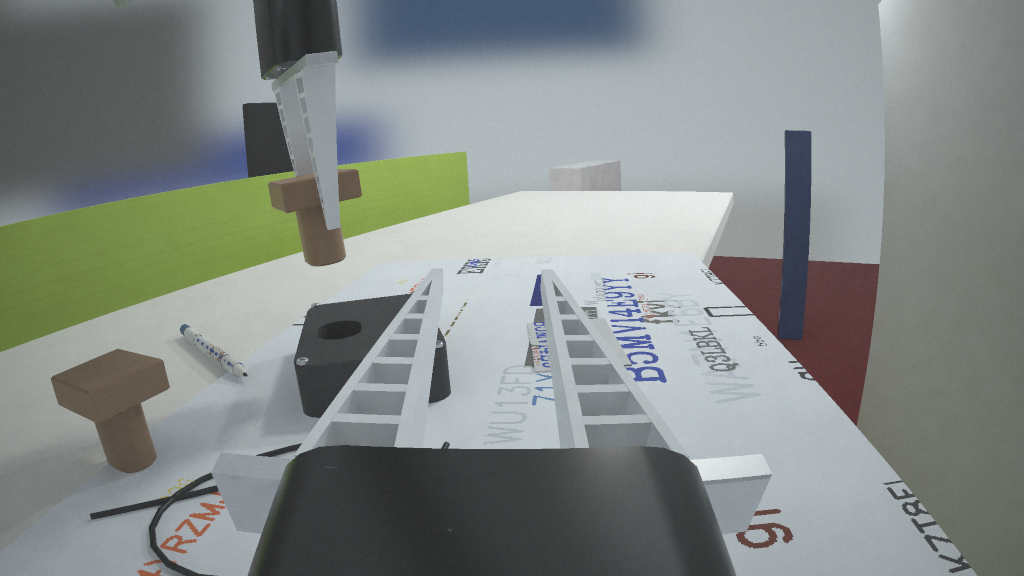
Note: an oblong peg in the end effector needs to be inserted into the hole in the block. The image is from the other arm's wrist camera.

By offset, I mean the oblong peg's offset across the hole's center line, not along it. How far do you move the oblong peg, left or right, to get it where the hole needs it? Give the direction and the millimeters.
2.4 mm right
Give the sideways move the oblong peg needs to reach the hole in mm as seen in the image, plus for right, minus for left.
+2.4 mm
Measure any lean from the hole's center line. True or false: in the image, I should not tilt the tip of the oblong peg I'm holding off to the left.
False
